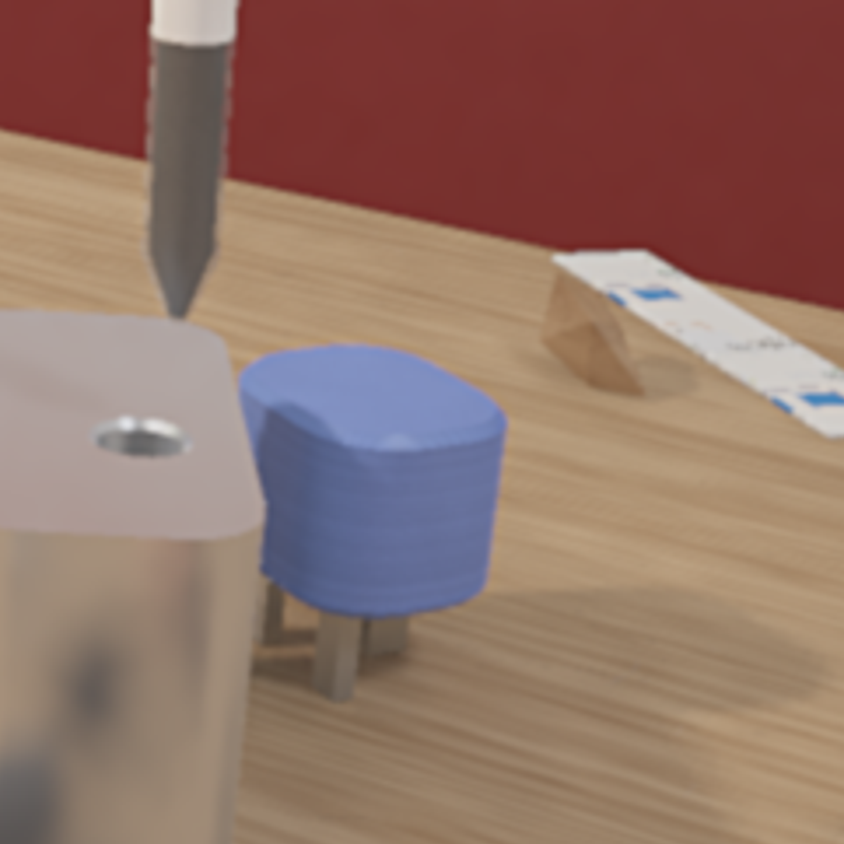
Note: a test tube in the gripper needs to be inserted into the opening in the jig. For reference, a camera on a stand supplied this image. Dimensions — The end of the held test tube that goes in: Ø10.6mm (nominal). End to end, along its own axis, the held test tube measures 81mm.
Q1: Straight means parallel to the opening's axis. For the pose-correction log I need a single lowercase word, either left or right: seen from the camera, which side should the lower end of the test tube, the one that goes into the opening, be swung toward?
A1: left
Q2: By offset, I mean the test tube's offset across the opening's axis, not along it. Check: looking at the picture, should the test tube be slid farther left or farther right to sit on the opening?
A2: Farther left
